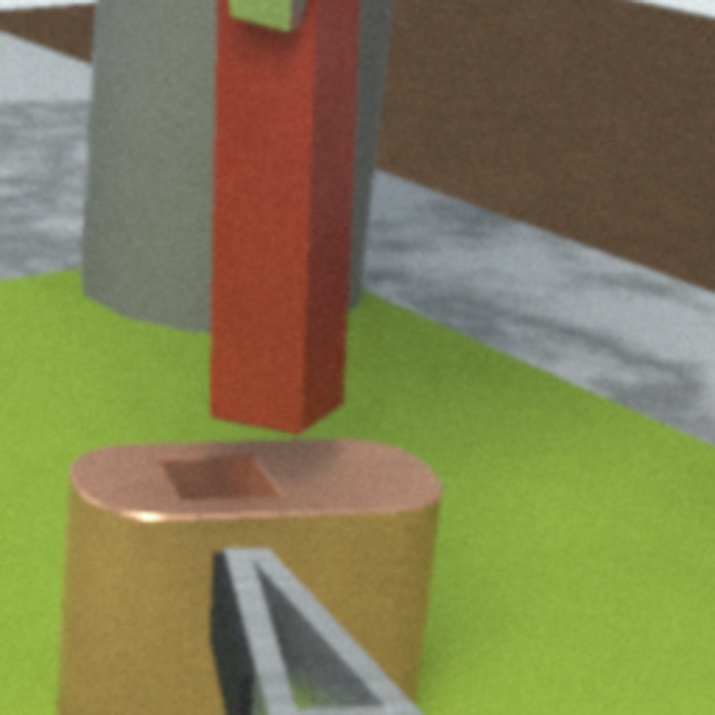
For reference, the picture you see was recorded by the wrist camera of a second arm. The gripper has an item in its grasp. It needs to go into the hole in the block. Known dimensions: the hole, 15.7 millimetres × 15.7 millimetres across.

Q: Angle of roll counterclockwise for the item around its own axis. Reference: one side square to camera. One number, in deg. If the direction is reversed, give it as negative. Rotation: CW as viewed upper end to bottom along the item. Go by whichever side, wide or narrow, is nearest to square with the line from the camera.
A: -25
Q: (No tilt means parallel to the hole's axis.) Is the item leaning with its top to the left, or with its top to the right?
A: Top to the left
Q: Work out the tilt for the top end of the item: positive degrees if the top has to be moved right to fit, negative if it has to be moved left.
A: +3°
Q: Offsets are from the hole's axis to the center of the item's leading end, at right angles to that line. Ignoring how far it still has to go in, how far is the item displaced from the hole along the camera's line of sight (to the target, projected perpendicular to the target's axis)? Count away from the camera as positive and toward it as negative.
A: +2.5 mm
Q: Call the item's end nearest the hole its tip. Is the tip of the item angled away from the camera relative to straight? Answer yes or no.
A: no
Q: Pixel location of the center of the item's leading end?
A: (276, 413)
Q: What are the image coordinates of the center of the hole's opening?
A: (218, 476)
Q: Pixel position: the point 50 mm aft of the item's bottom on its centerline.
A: (286, 93)
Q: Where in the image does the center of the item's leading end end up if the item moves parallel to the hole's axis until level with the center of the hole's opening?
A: (271, 475)
